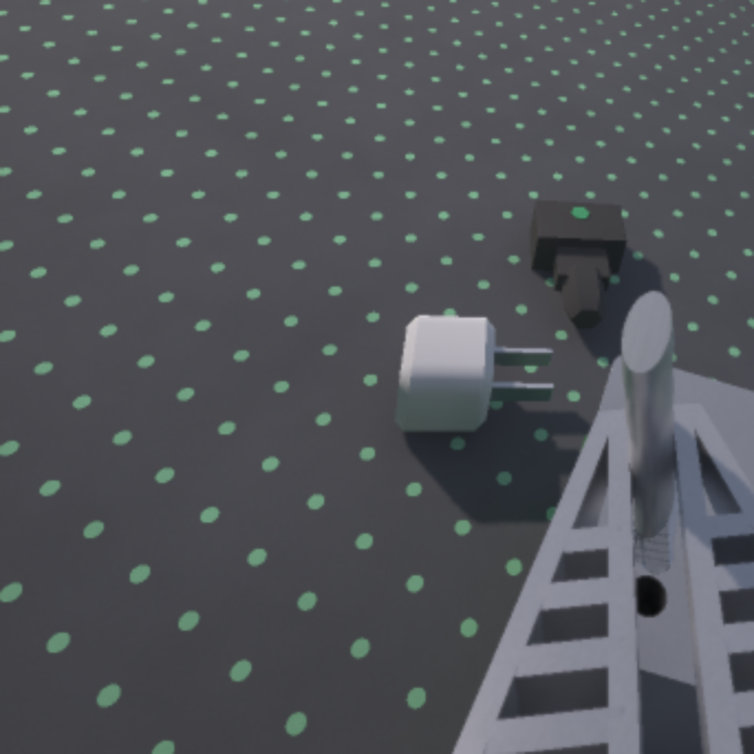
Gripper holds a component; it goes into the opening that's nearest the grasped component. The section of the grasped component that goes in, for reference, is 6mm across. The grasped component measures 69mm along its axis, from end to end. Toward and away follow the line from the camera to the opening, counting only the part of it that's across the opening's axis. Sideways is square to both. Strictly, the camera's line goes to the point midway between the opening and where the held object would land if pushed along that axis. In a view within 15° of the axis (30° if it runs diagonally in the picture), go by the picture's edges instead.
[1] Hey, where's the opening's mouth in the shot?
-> (647, 595)

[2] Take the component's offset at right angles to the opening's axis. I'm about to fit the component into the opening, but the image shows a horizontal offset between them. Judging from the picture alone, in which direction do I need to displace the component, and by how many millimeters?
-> Right, 1.2 mm.

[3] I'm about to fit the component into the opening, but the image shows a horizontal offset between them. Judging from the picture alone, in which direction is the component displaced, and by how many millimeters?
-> Left, 1.2 mm.

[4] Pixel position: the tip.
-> (657, 556)

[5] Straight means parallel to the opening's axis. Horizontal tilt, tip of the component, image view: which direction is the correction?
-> Left

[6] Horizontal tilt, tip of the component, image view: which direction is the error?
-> Right

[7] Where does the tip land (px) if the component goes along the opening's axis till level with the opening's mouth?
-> (640, 596)

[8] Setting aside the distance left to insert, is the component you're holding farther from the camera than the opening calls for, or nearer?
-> Nearer

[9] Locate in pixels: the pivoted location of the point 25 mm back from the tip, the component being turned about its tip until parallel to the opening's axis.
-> (691, 471)

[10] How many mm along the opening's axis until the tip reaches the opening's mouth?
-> 13.5 mm

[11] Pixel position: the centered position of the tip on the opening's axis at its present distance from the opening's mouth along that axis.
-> (664, 555)

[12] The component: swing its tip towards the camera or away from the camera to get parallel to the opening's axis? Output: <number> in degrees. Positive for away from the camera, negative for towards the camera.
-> -13

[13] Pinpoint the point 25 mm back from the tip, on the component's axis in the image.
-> (654, 491)
